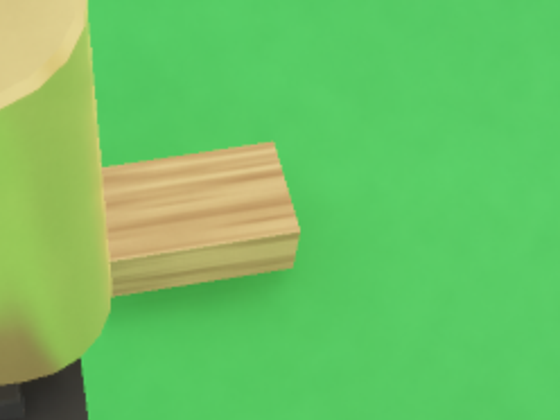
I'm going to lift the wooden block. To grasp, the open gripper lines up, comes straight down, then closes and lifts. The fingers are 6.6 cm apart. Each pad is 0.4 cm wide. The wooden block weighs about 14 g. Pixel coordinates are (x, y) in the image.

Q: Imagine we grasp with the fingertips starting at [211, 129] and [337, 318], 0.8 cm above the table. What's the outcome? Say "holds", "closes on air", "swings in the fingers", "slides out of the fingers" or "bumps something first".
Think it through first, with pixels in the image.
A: Way in: clear.
The fingers overlap it by 0.9 cm from their tips.
Width at the pads: 3.0 cm
Once gripped, the pads press on it about 10° from head-on.
Weight: about 14 g
Center of mass: [186, 220], 2.1 cm horizontally from the middle of where it's gripped
The pads can hold that.
Answer: holds
